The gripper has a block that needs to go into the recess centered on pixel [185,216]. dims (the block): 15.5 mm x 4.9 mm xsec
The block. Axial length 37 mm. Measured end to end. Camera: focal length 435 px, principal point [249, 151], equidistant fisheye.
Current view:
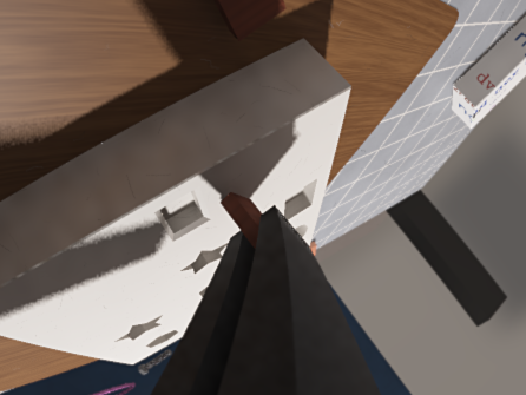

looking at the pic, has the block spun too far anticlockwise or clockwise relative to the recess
anticlockwise

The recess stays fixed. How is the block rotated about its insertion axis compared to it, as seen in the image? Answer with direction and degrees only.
counterclockwise 25 degrees

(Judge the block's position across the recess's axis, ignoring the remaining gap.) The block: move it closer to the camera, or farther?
Closer

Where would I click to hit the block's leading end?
[235, 200]

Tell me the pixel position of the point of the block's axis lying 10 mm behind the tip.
[254, 224]

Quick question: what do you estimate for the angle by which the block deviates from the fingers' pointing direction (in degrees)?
58

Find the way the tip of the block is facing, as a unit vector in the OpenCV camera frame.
[-0.58, -0.69, 0.43]

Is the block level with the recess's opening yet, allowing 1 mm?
Yes

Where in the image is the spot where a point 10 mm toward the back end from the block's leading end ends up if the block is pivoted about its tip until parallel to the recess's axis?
[252, 225]

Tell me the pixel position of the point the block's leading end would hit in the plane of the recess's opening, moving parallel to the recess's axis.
[234, 199]
